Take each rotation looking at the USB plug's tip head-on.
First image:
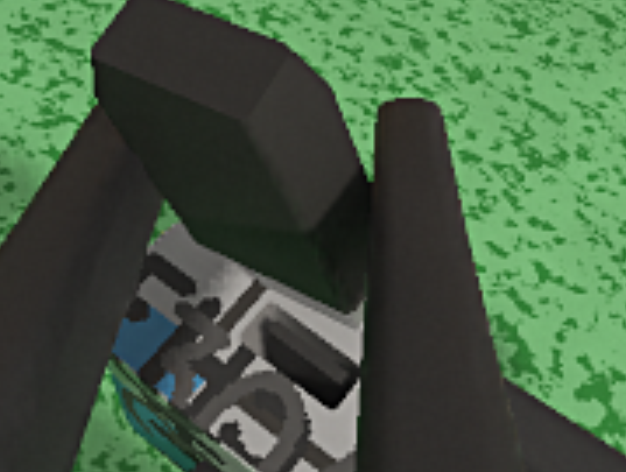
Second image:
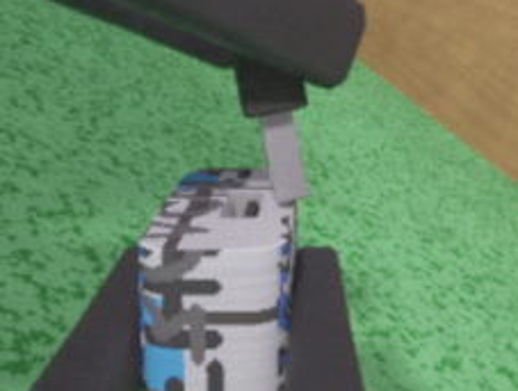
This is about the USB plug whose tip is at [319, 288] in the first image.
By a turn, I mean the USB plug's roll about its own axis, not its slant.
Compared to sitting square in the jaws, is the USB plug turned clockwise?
no
